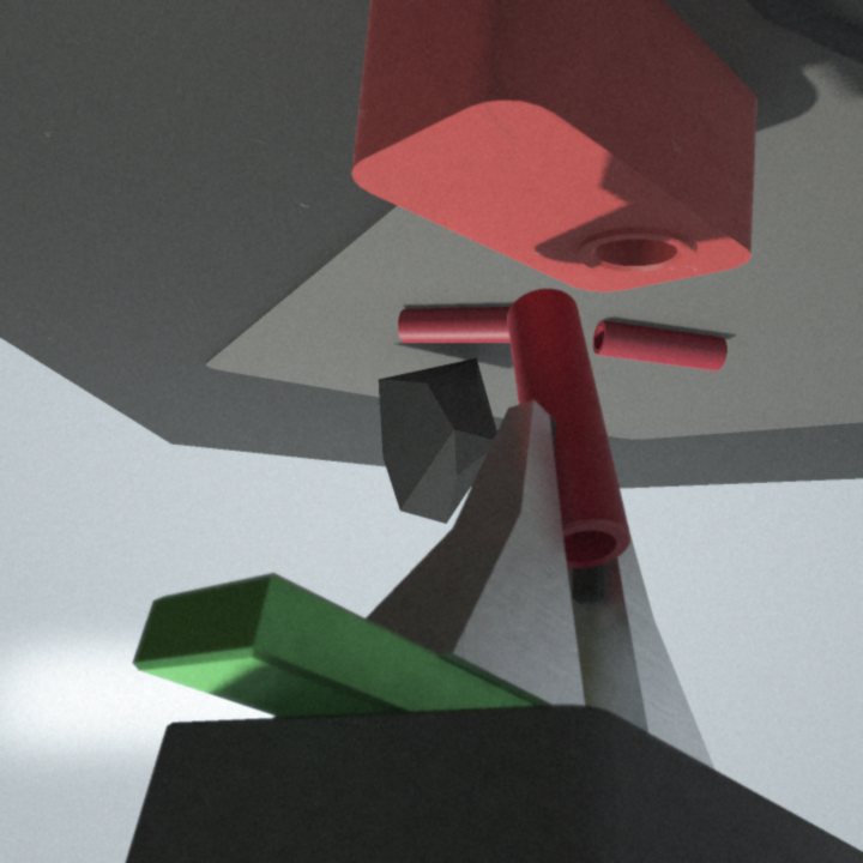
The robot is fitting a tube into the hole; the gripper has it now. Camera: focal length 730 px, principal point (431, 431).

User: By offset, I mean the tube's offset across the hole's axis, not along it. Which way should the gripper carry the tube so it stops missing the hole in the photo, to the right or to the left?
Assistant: It should carry it to the right.
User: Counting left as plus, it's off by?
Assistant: 15.0 mm
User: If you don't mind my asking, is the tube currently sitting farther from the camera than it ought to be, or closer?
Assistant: farther
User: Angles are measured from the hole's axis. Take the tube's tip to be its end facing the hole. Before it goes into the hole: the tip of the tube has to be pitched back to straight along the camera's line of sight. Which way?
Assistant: Toward the lens
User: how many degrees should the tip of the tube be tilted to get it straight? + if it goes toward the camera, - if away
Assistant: +31°
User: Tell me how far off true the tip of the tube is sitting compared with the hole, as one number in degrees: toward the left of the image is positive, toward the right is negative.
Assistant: 12°
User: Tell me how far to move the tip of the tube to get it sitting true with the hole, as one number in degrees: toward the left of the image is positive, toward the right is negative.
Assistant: -12°
